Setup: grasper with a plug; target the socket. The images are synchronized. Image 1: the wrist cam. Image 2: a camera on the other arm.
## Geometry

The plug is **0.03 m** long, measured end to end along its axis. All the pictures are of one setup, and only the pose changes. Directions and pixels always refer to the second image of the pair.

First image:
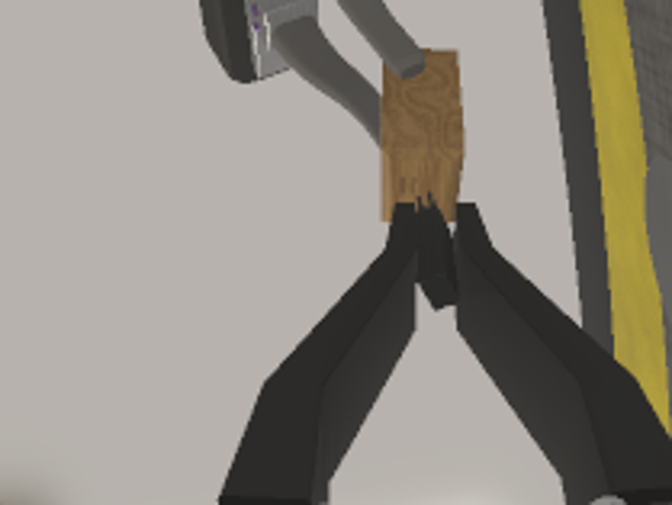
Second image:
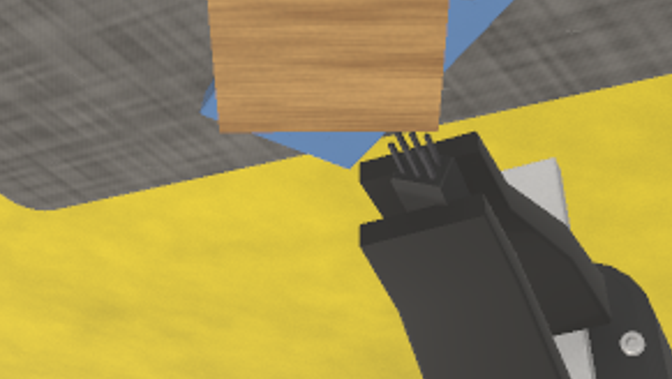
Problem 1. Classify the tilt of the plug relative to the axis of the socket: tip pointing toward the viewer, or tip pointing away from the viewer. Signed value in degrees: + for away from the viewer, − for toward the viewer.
-3
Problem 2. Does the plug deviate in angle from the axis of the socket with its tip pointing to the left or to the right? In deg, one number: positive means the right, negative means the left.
-19
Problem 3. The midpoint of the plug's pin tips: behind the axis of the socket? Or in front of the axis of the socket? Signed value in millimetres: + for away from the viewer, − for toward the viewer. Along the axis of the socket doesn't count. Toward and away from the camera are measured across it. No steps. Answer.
5
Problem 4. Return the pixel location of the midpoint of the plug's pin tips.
[408, 139]
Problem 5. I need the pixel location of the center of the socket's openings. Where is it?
[349, 108]
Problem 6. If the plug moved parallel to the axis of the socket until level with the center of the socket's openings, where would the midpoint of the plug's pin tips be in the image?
[411, 86]
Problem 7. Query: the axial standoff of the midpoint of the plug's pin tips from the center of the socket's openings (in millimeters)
12

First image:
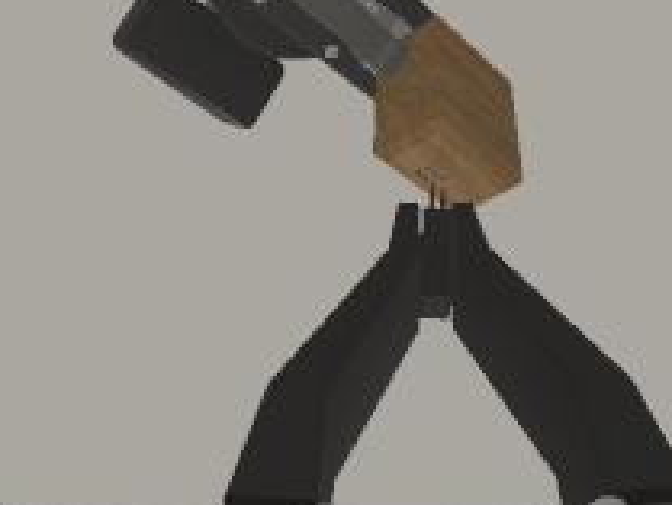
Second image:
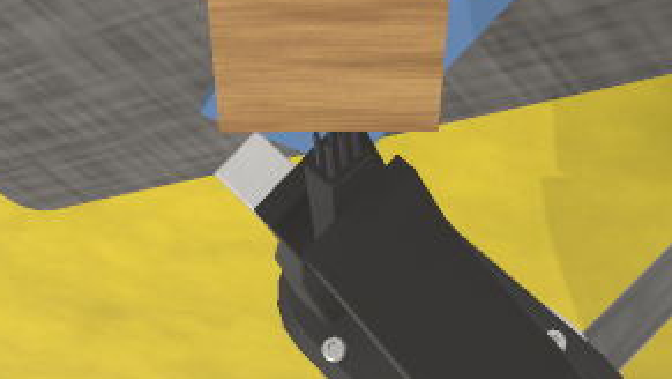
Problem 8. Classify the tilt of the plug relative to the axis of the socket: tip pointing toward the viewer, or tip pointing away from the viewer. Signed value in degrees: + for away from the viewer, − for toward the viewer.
-1
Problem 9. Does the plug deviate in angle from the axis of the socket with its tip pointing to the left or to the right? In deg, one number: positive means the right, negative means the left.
-5
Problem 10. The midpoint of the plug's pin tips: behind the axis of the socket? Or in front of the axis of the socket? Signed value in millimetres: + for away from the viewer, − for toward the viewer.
0
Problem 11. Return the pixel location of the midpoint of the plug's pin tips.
[334, 128]
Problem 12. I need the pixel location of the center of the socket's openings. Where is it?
[349, 108]
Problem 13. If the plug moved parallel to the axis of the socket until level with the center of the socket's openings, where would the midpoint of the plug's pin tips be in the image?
[335, 107]
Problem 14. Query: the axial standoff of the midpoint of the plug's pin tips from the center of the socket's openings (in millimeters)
4
